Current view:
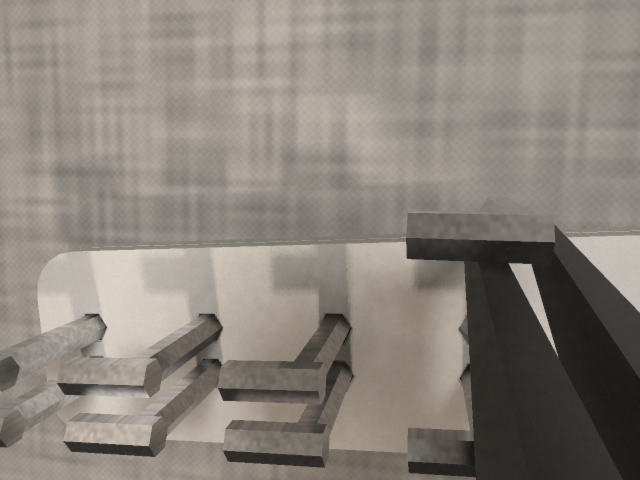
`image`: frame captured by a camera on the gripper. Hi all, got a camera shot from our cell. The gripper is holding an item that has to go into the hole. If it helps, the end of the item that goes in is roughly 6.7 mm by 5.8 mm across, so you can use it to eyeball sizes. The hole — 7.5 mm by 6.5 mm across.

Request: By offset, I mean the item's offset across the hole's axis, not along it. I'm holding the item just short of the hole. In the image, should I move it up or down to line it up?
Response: down

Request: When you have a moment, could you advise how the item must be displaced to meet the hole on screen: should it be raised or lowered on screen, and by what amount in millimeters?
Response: Lowered, 24.8 mm

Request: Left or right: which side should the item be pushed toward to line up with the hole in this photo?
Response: left

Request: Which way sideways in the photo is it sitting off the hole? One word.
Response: right

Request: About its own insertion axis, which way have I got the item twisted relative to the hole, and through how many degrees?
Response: Clockwise, through 3 degrees.

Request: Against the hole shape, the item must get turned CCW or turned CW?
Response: CCW

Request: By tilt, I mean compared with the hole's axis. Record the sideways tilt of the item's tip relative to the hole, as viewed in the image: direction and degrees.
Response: Right, 3°
